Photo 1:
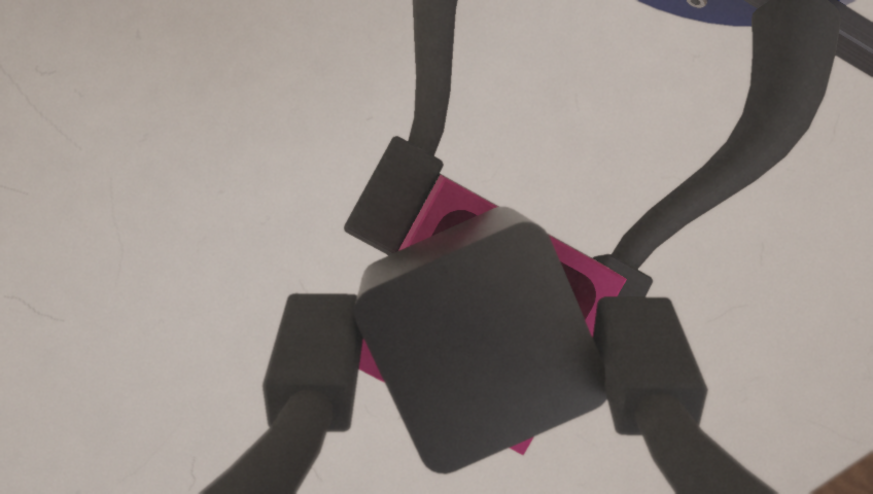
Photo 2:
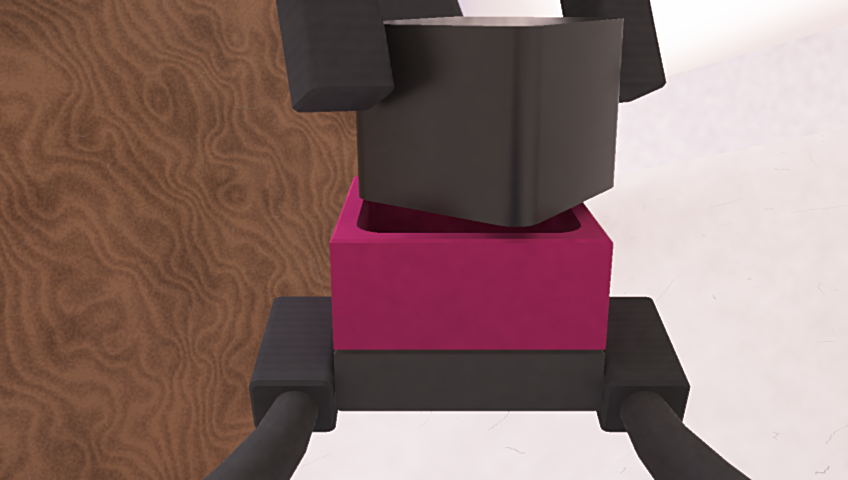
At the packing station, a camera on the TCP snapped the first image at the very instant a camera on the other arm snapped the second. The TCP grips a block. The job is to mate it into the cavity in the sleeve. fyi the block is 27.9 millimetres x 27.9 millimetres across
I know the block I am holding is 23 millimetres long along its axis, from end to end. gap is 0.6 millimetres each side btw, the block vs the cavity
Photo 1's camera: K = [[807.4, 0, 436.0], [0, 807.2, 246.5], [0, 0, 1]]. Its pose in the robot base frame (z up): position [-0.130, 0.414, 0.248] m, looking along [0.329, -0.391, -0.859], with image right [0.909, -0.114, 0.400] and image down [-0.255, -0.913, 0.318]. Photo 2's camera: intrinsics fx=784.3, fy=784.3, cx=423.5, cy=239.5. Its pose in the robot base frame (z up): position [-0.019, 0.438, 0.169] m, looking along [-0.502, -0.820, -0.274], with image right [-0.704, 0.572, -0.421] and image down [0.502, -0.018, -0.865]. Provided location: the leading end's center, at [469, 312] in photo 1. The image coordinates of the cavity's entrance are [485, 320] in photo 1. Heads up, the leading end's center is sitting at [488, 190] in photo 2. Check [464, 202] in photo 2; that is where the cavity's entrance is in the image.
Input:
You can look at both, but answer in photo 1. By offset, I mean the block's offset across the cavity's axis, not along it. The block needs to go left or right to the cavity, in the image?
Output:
Right

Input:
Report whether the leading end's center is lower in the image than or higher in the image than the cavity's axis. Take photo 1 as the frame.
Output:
Higher

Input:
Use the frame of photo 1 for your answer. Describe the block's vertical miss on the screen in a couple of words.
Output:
Too far up

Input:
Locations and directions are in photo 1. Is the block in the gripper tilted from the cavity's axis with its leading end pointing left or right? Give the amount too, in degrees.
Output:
Left, 1°

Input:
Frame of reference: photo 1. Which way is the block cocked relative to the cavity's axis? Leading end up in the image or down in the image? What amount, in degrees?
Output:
0°

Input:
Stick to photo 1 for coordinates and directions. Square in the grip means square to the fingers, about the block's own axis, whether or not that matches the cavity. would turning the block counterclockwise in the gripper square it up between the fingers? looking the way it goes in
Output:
no

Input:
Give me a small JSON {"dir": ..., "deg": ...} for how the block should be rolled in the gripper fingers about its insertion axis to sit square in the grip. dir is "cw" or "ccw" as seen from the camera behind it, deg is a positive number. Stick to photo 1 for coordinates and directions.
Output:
{"dir": "cw", "deg": 24}

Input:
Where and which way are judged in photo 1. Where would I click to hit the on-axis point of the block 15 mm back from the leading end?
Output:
[478, 335]

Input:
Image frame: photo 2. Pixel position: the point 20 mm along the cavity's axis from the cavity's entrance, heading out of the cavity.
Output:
[466, 59]

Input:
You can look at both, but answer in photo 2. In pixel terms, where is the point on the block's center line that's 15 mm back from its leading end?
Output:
[489, 82]

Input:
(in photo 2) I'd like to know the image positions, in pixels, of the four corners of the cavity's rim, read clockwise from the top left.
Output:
[369, 179], [551, 179], [587, 233], [353, 233]

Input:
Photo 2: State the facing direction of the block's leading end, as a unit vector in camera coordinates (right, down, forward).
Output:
[0.01, 0.95, 0.30]

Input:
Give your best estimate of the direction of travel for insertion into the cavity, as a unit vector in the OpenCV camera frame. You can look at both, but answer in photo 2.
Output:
[0.00, 0.95, 0.30]

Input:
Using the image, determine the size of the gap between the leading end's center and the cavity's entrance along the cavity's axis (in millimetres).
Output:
1.9 mm

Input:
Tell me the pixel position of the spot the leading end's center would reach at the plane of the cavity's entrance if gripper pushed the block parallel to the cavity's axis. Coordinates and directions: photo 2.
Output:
[487, 203]

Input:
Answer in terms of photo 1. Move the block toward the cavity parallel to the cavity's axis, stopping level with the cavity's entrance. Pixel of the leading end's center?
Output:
[468, 310]
